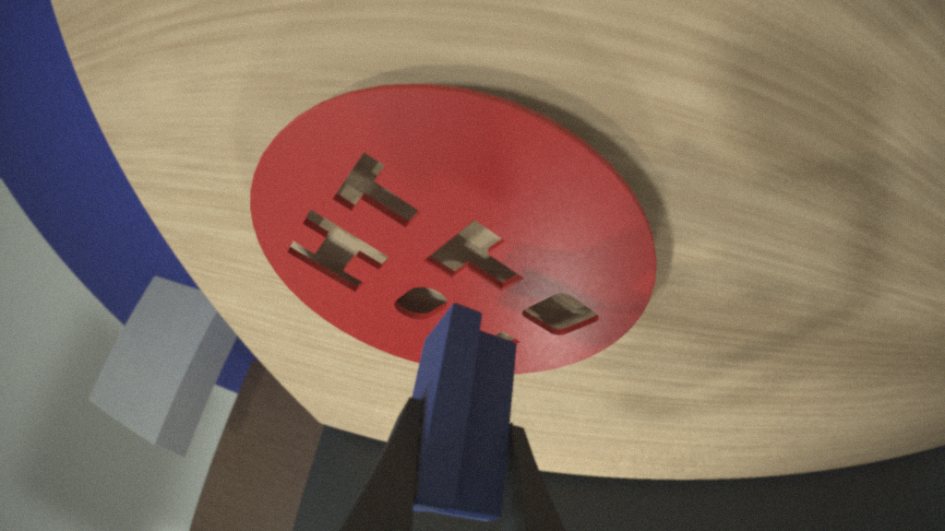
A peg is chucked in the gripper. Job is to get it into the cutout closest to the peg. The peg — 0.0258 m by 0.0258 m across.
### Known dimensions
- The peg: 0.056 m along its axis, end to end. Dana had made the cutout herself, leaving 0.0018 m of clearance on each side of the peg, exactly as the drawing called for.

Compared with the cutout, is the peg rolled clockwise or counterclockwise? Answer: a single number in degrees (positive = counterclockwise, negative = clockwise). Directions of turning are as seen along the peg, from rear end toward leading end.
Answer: 14

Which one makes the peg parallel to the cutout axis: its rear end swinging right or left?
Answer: Left

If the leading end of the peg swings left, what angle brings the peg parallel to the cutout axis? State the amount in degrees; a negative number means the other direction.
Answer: -3

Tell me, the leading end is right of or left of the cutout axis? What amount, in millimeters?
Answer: Right, 2.9 mm

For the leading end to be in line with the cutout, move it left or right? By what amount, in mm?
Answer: Left, 2.9 mm

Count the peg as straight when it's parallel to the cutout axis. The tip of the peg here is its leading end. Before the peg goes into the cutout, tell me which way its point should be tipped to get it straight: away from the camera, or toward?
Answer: Toward

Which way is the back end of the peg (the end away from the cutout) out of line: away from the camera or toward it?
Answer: Toward it

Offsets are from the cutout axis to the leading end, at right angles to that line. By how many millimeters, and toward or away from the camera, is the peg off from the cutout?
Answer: 1.9 mm away from the camera.

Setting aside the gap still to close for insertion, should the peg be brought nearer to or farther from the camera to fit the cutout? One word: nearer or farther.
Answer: nearer

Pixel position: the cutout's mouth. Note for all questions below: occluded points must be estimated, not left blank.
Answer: (481, 264)

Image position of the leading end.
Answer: (475, 333)

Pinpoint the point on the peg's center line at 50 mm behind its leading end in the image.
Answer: (451, 491)

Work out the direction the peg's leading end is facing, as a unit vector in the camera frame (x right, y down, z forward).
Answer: [0.13, -0.74, 0.66]

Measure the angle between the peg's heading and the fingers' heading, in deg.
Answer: 20°

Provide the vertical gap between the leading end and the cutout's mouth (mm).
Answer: 26.3 mm

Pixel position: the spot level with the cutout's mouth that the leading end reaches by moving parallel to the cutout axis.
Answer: (488, 269)
